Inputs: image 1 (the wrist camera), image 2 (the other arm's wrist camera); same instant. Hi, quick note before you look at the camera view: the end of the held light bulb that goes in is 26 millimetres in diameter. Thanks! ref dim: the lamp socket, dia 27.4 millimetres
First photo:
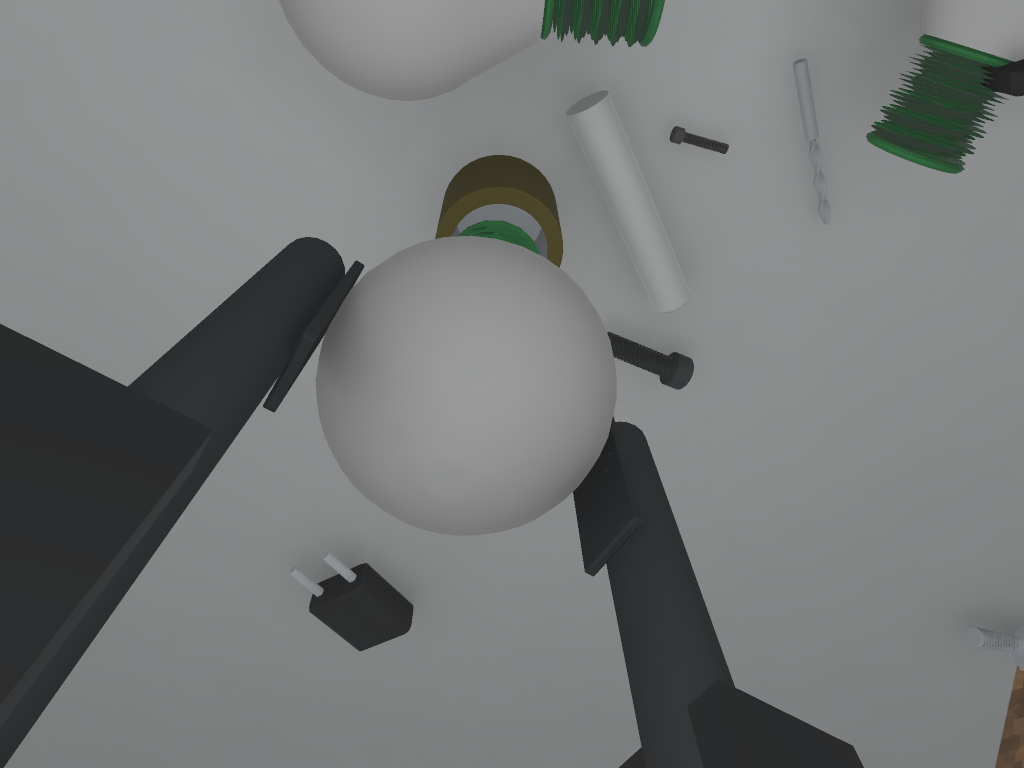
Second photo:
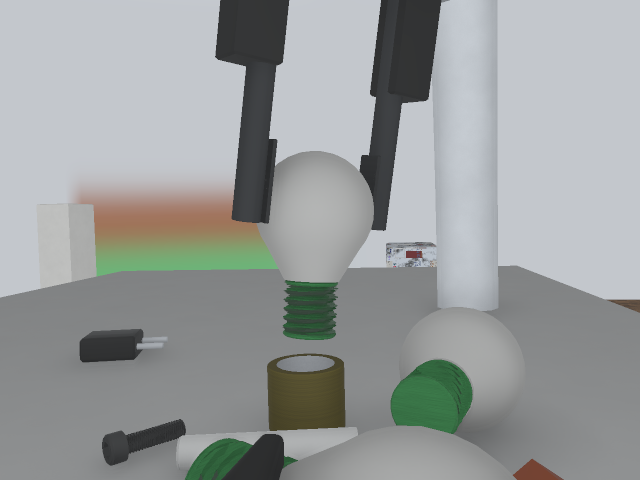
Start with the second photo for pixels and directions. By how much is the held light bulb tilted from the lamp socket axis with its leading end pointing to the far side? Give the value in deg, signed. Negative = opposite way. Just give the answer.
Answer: -3

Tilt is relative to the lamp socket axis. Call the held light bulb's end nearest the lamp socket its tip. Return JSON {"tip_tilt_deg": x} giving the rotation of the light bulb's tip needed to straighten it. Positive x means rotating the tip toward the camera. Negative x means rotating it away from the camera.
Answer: {"tip_tilt_deg": -3}

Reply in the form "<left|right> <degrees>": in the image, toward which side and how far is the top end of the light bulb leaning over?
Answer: right 4

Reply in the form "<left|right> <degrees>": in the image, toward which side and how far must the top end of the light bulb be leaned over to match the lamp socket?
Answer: left 4

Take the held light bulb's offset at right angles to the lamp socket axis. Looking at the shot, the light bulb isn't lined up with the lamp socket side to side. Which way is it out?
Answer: Right

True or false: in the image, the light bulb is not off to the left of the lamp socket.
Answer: True

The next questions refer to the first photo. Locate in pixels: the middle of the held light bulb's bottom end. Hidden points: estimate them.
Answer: [494, 265]

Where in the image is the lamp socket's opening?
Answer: [499, 251]

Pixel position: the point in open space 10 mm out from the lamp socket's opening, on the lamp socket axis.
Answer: [498, 266]

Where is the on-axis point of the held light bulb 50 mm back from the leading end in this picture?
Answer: [473, 362]

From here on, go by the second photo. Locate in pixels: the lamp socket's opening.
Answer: [305, 363]

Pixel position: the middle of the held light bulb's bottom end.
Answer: [309, 335]

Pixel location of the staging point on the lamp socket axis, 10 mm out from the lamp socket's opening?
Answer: [305, 342]

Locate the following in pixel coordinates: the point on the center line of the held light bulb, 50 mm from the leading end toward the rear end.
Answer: [313, 229]

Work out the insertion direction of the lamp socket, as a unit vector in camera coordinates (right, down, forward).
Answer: [0.03, 1.00, 0.05]

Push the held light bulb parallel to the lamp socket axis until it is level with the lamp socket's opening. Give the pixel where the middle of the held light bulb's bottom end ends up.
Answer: [309, 363]

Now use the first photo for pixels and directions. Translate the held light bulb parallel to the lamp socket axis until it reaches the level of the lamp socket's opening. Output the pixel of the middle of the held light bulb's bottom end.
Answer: [495, 245]

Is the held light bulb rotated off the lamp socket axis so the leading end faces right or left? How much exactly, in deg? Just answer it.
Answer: Right, 4 deg

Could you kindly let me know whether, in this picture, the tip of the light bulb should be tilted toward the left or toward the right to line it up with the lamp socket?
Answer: The tip should be tilted toward the left.
